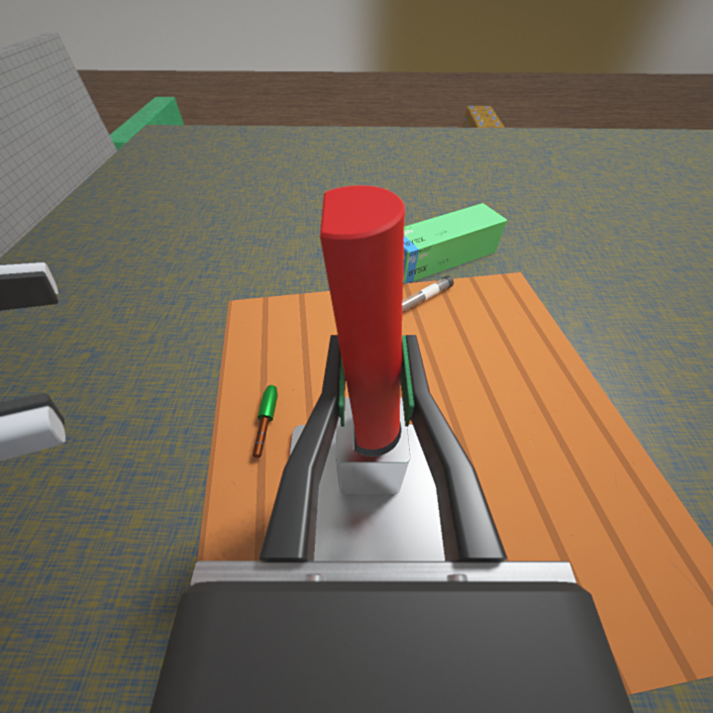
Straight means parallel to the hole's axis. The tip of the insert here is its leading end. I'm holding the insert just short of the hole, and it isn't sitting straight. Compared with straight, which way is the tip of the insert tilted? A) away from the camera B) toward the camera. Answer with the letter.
B
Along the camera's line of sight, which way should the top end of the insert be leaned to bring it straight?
Toward the camera
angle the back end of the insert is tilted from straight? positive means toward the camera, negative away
-2°
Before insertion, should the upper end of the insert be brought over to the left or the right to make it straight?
right
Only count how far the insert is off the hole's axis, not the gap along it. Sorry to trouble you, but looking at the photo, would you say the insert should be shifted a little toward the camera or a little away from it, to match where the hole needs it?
away
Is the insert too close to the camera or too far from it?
Too close
